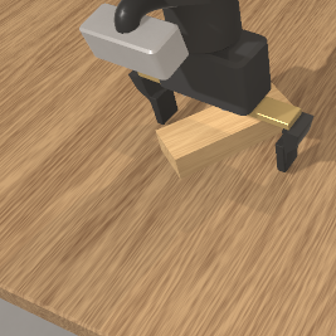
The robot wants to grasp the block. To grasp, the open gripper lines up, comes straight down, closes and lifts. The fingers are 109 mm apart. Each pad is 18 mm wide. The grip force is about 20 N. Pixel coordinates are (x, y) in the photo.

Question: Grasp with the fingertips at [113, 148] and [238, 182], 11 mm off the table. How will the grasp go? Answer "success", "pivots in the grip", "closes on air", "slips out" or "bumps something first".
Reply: slips out
